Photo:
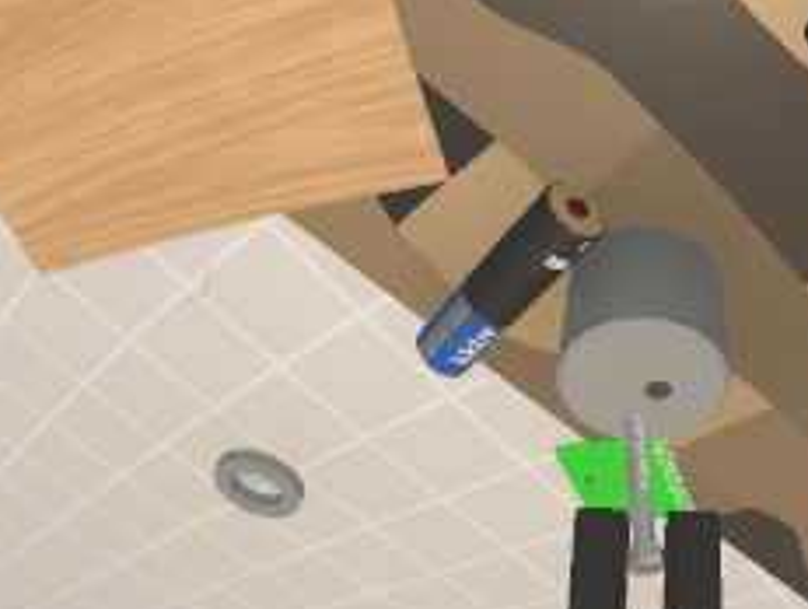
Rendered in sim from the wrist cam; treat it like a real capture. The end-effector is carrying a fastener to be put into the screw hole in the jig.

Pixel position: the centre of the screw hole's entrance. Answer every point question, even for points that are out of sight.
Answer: (658, 392)
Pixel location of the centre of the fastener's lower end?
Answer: (633, 417)
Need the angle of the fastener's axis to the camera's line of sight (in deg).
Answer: 54
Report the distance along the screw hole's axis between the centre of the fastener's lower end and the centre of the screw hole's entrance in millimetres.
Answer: 5.3 mm
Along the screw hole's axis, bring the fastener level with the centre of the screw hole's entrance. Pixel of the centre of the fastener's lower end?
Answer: (634, 396)
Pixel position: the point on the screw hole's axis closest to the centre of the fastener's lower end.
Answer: (657, 413)
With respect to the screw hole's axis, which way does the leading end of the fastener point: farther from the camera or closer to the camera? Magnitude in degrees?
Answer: 6° closer
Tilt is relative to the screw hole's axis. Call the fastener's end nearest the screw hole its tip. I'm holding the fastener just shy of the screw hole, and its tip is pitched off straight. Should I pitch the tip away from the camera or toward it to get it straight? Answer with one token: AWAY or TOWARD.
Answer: AWAY
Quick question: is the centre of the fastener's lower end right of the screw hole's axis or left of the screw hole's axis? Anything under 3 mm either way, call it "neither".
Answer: left
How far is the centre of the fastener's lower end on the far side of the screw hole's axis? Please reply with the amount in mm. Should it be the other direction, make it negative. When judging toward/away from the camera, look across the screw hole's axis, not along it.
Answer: 1.4
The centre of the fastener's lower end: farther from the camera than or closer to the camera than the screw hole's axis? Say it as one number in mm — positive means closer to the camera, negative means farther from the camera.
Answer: -1.4
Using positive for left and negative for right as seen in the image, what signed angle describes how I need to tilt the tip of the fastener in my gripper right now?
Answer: -6°
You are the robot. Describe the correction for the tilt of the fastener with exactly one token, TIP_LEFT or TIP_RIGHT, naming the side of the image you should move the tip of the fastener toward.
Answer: TIP_RIGHT
